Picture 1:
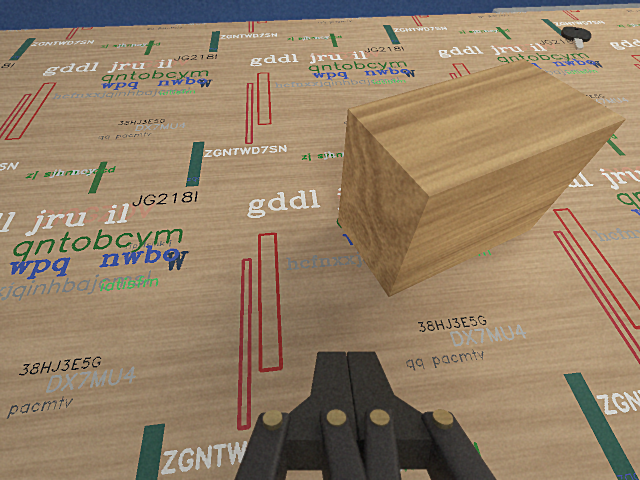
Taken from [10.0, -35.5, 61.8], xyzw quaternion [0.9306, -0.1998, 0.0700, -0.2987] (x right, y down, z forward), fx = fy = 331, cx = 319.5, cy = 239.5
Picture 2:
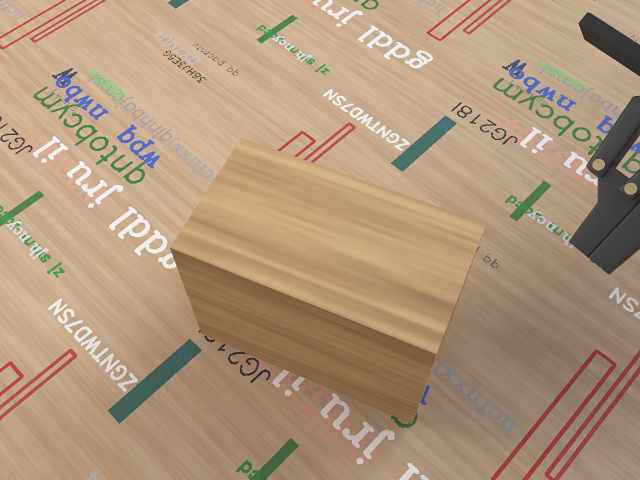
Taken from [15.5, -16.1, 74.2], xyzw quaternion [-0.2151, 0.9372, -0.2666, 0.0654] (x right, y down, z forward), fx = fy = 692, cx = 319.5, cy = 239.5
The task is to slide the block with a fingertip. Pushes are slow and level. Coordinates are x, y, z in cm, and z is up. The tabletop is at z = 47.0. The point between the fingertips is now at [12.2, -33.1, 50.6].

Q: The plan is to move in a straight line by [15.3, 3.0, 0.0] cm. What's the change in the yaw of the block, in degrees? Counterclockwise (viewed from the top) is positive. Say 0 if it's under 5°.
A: 0

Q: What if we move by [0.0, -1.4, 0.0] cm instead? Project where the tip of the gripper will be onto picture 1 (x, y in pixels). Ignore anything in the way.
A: [367, 407]

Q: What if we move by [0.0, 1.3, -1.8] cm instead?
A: [327, 345]
